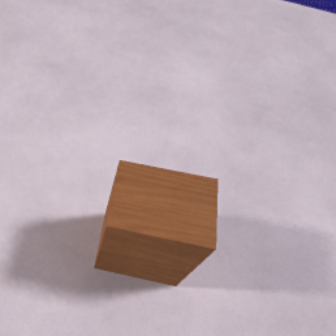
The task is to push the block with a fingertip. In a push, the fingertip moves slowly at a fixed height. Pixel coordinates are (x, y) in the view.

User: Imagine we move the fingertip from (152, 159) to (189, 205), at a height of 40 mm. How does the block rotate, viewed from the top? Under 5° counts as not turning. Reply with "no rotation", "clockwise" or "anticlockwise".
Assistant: clockwise

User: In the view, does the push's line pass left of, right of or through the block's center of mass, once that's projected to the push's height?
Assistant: Right of it
